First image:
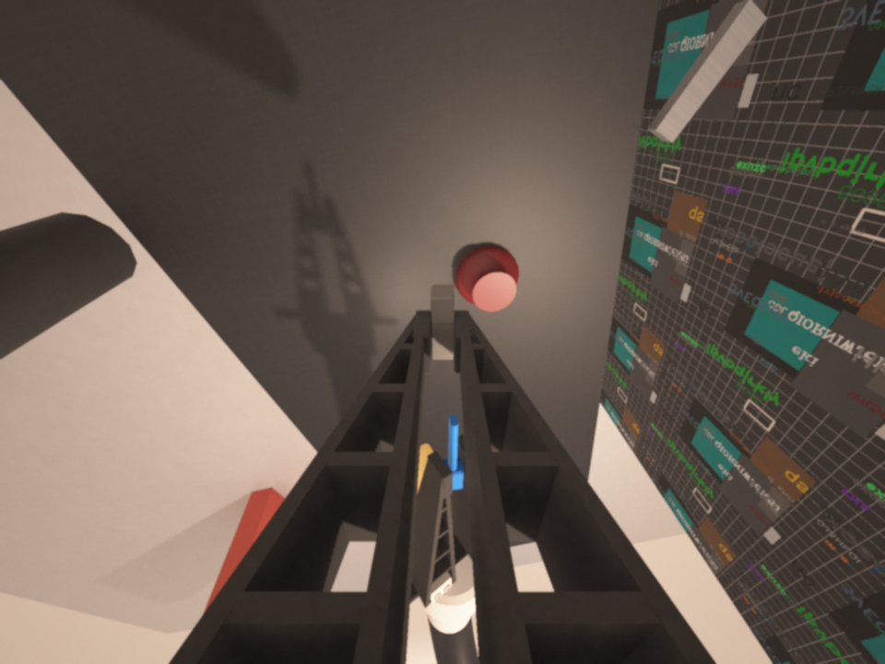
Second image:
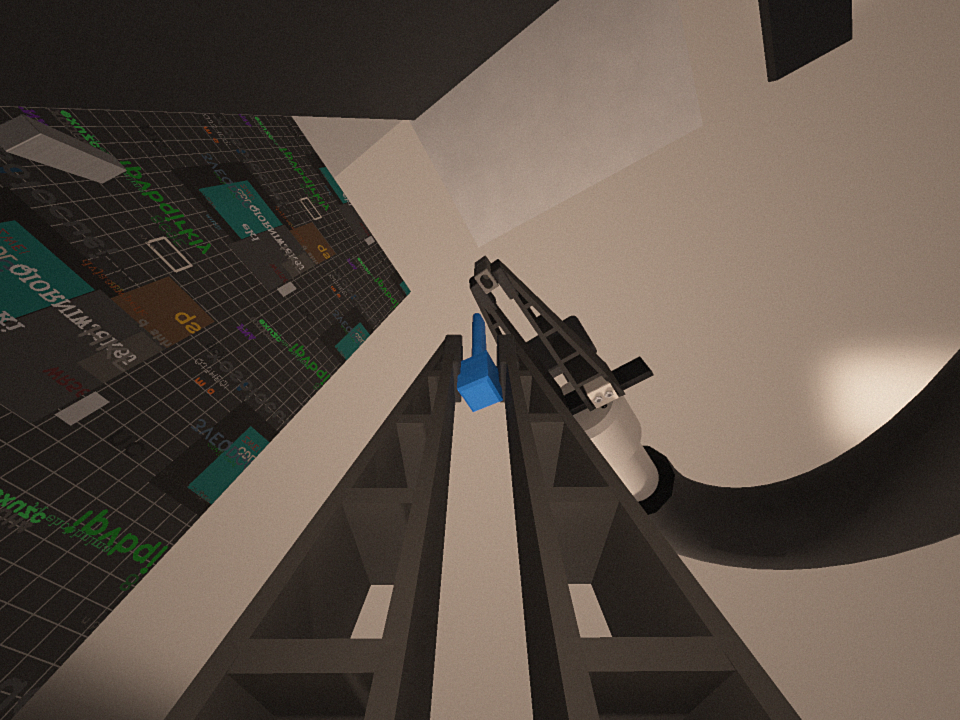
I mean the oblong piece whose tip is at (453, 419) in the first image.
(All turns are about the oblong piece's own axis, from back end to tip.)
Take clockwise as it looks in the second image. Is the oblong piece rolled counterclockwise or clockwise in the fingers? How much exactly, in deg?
Counterclockwise, 26.7°
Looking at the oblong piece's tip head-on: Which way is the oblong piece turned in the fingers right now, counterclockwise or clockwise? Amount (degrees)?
Clockwise, 26.7°
